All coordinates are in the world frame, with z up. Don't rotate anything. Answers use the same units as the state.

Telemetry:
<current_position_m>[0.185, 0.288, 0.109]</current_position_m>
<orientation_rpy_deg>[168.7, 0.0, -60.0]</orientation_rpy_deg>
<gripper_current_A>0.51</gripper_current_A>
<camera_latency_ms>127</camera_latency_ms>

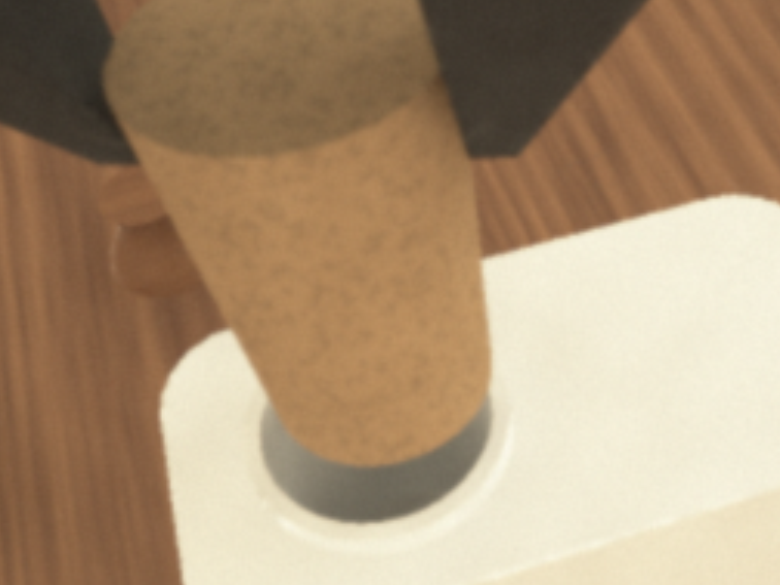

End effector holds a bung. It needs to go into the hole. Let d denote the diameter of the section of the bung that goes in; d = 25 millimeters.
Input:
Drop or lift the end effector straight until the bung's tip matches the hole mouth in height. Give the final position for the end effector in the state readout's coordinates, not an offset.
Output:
[0.185, 0.288, 0.103]
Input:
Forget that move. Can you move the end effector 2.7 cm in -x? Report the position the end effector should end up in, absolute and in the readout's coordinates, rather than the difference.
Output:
[0.158, 0.288, 0.109]
